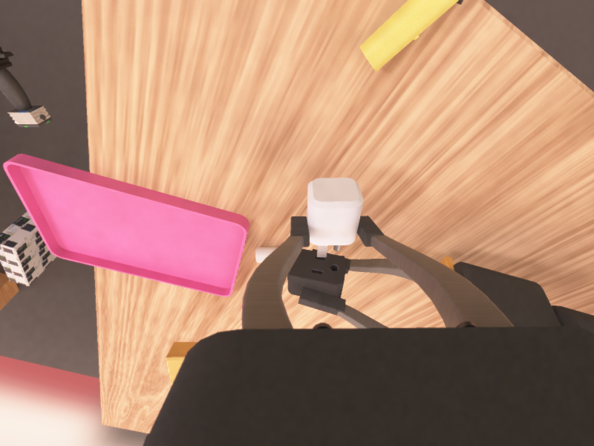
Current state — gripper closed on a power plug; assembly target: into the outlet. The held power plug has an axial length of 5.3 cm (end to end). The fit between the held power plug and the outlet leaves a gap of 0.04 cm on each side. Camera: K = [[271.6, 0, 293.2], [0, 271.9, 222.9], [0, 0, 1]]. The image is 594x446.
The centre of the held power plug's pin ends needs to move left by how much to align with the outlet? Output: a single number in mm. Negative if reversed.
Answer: 0.2

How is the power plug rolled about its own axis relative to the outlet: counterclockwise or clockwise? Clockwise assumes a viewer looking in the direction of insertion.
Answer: Counterclockwise

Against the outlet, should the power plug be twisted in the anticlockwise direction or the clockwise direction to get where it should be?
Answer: clockwise

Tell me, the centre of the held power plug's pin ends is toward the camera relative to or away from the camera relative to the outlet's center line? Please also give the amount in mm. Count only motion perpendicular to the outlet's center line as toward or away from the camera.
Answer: Away, 4.3 mm

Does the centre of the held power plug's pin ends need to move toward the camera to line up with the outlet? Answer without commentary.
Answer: Yes

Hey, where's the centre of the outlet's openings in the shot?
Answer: [326, 266]

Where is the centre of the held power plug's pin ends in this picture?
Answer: [328, 249]

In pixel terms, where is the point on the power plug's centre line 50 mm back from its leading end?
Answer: [334, 192]

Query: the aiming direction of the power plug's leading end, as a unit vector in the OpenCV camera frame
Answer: [0.02, 0.71, 0.71]

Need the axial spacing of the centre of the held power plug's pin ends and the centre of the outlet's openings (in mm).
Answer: 13.3 mm

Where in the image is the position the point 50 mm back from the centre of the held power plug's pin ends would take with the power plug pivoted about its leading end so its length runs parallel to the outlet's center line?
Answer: [335, 190]

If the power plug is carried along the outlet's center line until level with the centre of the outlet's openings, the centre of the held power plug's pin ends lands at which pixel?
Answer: [326, 261]
